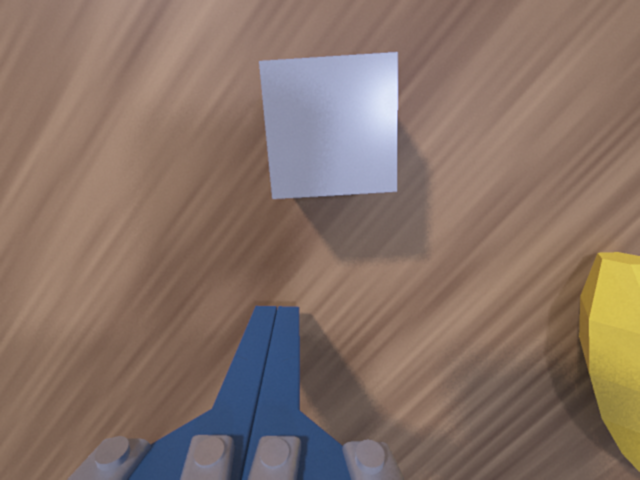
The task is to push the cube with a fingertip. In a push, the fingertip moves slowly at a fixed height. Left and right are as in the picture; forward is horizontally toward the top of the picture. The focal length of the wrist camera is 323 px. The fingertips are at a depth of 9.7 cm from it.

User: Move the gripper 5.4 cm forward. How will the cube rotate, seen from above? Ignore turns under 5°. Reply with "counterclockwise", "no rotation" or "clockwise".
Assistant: clockwise

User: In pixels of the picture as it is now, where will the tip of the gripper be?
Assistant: (271, 128)

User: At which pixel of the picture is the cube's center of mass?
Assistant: (329, 133)

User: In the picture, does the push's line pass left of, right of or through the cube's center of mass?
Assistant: Left of it
